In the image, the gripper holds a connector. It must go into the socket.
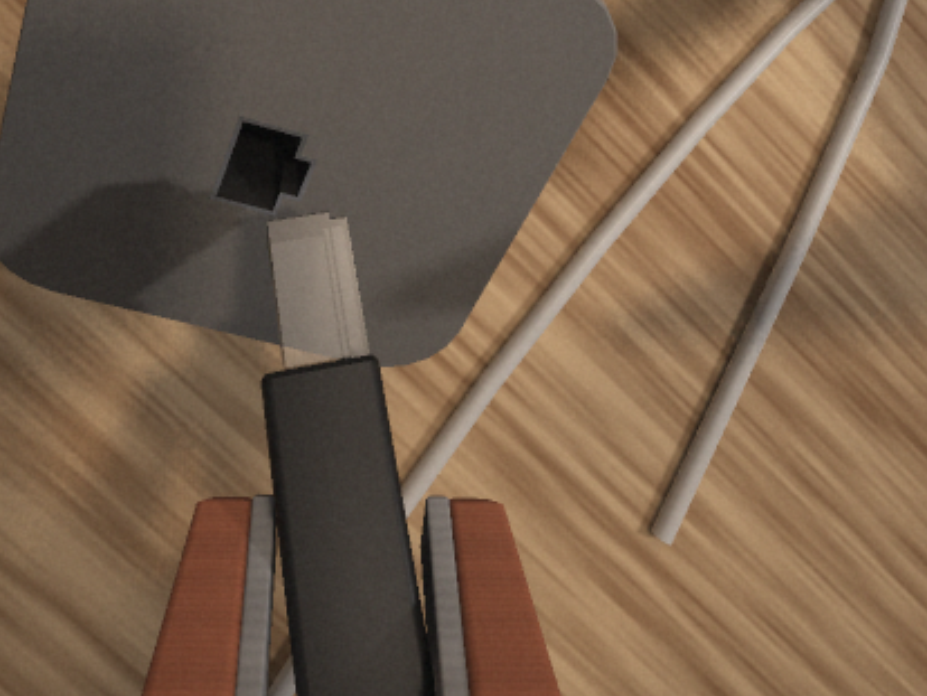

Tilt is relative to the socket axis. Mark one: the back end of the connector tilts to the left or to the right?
right

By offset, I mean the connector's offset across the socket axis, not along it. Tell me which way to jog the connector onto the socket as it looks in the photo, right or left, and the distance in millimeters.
Left, 5.3 millimeters

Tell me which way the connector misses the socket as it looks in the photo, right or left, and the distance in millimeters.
Right, 5.3 millimeters

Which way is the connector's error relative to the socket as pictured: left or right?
Right

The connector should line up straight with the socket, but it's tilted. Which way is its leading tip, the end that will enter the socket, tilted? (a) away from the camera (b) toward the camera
b

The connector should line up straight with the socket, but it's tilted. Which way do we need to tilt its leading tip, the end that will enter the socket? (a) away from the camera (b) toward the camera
a
